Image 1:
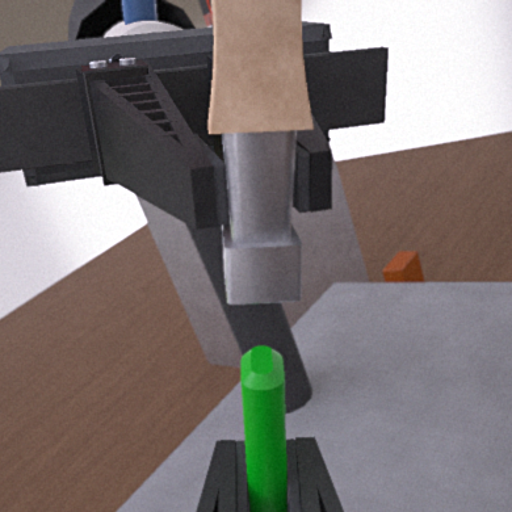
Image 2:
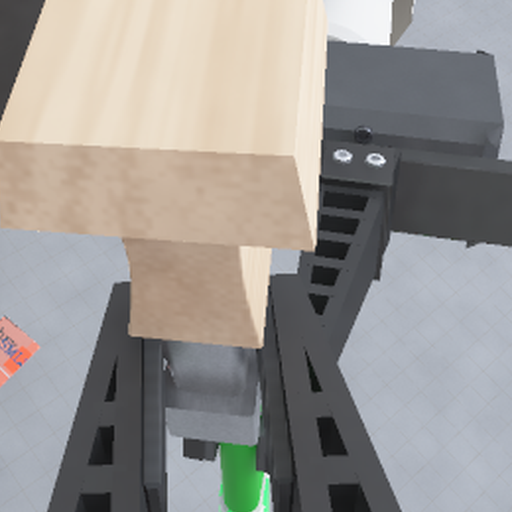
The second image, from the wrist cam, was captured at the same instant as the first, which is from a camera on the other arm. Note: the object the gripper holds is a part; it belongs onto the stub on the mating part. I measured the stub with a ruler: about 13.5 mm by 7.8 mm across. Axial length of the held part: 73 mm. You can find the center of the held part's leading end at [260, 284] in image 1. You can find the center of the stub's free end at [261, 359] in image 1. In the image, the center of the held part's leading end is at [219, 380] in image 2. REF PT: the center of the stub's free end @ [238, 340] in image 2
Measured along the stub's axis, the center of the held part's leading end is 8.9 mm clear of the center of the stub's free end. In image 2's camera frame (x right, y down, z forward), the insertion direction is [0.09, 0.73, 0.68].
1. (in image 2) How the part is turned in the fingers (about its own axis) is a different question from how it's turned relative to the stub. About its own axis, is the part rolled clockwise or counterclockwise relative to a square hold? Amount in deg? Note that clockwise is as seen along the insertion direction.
Clockwise, 10.5°
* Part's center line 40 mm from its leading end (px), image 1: [255, 58]
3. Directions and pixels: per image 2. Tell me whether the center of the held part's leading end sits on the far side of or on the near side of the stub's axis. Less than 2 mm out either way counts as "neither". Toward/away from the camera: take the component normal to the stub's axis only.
Near side
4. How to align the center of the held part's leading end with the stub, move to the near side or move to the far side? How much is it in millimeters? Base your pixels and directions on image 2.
Far side, 12.3 mm
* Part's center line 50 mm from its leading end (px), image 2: [187, 185]
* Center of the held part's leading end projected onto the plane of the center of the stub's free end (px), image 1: [262, 325]
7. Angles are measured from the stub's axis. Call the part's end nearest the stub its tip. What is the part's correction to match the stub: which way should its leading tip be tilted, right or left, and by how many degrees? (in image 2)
Left, 2.3 degrees
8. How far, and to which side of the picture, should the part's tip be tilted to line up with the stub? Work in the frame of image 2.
2.3° to the left
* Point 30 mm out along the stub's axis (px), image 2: [233, 231]
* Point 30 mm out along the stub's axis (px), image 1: [253, 197]
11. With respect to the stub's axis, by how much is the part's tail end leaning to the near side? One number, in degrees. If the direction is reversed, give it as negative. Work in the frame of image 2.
+3.9
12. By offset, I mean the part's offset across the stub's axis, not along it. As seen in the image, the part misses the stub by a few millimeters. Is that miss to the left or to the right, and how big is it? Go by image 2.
To the left, 3.3 mm
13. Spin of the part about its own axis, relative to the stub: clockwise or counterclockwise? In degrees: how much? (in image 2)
Counterclockwise, 3.9°
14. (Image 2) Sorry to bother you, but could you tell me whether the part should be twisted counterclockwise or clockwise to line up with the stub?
Clockwise
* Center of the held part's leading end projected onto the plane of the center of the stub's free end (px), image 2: [221, 408]
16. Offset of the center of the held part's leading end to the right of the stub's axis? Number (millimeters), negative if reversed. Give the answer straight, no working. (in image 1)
+0.4
